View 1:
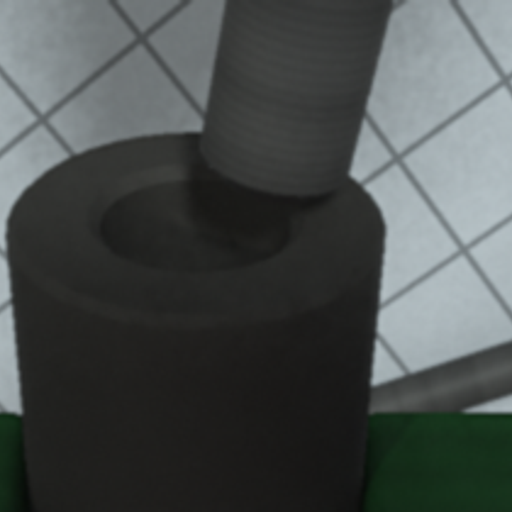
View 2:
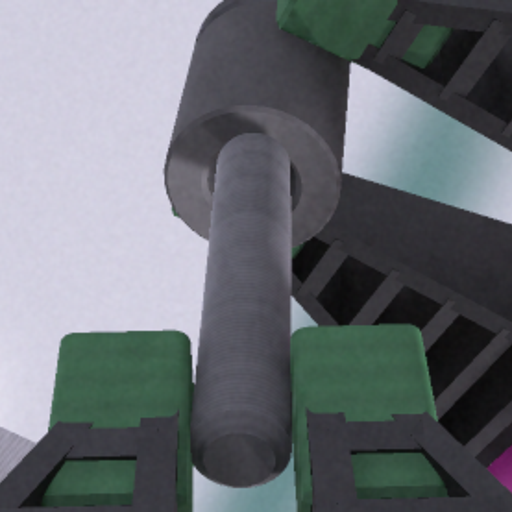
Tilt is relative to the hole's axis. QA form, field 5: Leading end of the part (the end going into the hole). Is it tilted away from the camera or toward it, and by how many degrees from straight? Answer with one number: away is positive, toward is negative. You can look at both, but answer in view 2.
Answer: 8.9°
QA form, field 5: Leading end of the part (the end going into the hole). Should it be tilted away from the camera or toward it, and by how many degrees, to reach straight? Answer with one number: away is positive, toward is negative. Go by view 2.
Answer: -8.9°
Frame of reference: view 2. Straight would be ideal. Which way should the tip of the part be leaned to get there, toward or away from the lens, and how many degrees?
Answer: Toward the lens, 8.9°
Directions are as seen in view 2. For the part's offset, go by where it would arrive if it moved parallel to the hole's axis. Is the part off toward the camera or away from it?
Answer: toward
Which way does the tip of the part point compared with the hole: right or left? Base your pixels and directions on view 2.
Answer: Left
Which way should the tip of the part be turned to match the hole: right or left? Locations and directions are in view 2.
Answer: Right
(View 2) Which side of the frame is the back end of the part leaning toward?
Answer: Right
